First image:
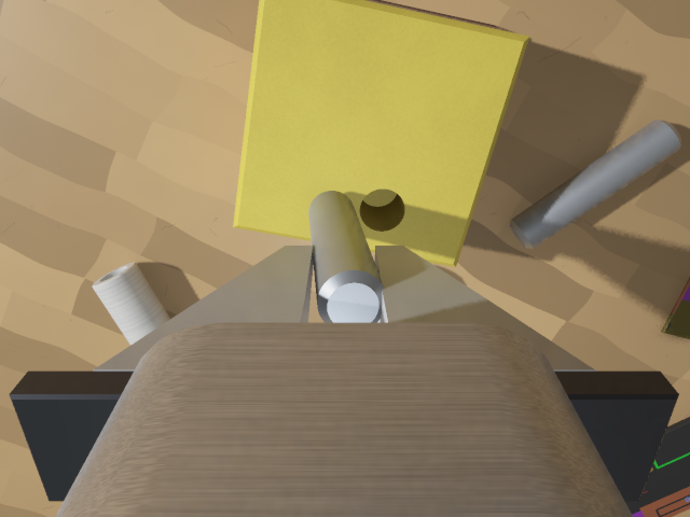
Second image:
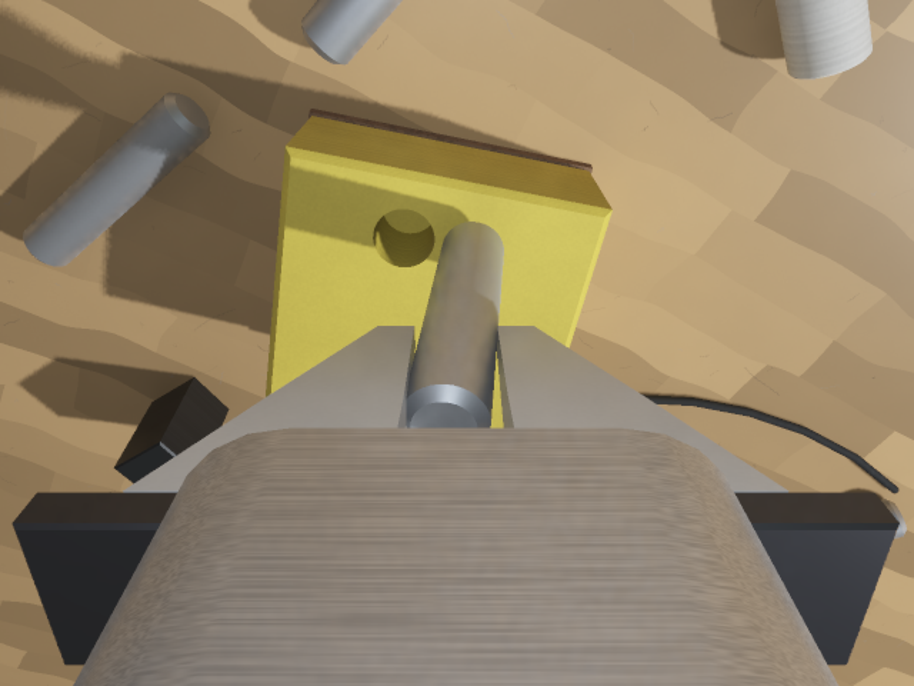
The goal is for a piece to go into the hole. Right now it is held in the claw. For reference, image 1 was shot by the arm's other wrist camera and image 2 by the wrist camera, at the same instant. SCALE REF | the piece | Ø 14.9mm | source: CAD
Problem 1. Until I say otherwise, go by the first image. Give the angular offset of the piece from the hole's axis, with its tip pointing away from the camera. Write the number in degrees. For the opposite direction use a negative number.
3

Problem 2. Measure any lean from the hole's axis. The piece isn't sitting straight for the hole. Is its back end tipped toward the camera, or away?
Toward

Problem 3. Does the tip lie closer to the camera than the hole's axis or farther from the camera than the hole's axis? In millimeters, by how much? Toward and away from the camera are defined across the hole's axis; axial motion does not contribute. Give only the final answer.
closer, 2.1 mm

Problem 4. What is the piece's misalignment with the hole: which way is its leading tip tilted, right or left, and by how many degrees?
Left, 5 degrees
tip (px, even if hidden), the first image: [331, 211]
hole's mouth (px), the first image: [382, 210]
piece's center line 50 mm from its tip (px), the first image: [345, 271]
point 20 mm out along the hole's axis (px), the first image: [386, 233]
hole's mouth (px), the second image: [403, 238]
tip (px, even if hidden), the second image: [473, 247]
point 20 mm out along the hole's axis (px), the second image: [398, 271]
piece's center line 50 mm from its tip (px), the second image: [454, 363]
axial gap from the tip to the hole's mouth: 3.2 mm
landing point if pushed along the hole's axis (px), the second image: [473, 242]
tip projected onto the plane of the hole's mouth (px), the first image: [331, 207]

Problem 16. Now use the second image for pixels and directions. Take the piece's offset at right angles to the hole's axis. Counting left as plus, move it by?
17.0 mm

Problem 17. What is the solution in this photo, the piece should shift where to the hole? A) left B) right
A
